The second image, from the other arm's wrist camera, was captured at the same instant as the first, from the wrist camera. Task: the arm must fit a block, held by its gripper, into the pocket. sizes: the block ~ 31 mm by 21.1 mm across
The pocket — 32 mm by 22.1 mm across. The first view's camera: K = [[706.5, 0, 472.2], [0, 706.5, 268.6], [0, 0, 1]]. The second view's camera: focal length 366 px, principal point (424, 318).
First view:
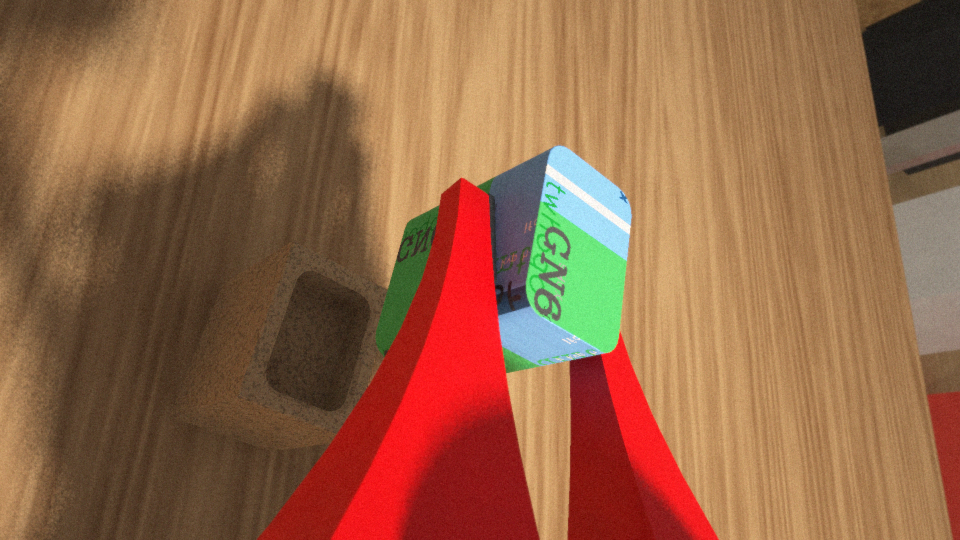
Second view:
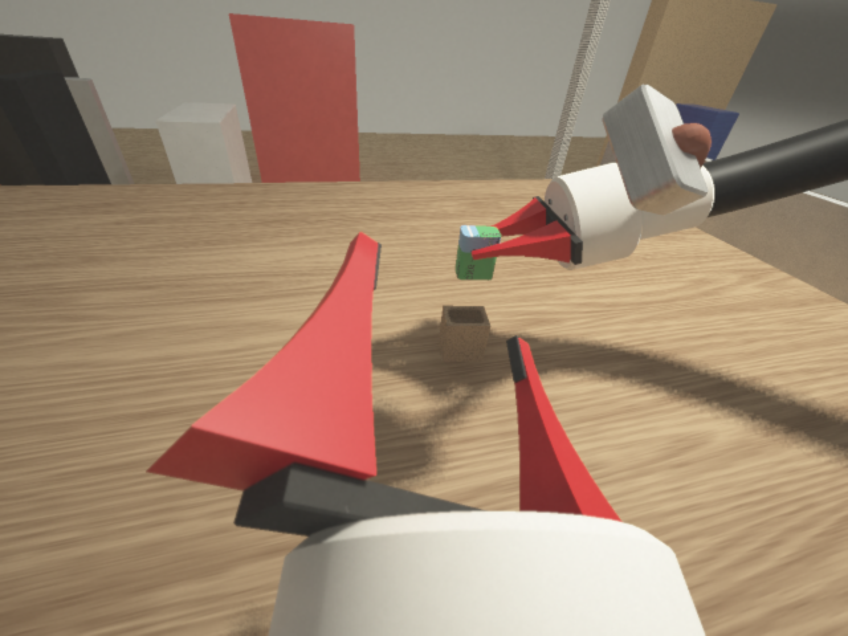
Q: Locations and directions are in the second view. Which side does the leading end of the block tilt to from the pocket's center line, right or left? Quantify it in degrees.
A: 0.0 deg
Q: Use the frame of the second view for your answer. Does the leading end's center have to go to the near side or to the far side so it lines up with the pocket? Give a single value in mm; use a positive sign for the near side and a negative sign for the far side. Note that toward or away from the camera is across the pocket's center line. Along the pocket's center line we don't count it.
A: 0.0
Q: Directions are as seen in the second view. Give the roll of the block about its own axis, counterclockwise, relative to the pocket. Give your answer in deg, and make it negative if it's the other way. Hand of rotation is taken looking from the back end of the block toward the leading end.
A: 0.0
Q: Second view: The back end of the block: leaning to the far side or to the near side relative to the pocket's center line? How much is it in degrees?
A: 0.3 deg to the far side
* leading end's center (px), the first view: (432, 299)
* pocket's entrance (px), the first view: (323, 339)
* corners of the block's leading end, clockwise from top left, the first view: (409, 210), (485, 257), (456, 391), (370, 351)
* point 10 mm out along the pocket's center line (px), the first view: (344, 331)
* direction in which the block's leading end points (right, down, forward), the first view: [-0.64, 0.24, 0.72]
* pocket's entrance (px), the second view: (466, 315)
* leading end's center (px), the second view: (473, 274)
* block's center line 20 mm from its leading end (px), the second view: (476, 253)
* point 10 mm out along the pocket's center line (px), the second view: (467, 306)
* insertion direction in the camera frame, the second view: [-0.07, 0.79, 0.61]
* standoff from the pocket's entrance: 45.0 mm
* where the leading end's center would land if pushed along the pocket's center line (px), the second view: (466, 315)
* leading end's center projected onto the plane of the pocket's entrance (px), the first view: (323, 339)
